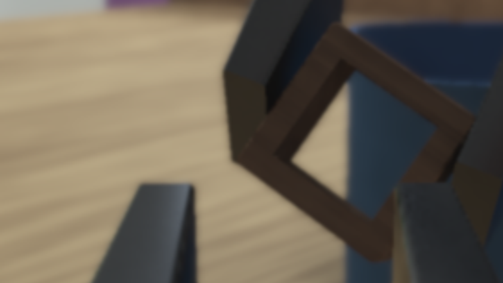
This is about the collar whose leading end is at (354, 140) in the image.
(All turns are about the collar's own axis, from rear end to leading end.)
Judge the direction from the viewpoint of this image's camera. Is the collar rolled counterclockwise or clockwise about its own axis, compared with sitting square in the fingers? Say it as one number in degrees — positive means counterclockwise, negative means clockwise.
-14
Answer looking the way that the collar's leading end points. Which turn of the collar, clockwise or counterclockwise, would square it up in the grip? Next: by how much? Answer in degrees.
clockwise, 14°
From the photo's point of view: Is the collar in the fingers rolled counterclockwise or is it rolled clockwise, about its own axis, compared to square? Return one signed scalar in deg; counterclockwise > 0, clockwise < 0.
-14
